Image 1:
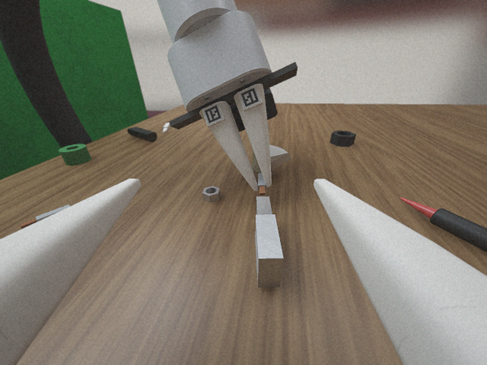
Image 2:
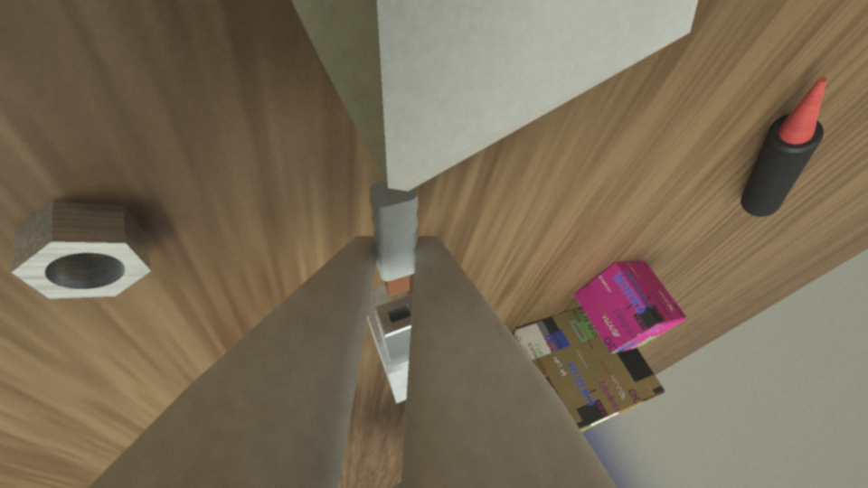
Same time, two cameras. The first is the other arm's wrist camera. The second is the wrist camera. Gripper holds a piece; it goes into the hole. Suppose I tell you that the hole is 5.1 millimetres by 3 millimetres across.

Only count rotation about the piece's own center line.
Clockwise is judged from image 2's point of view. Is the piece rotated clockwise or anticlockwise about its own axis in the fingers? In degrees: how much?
anticlockwise, 20 degrees
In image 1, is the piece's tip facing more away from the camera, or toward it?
toward
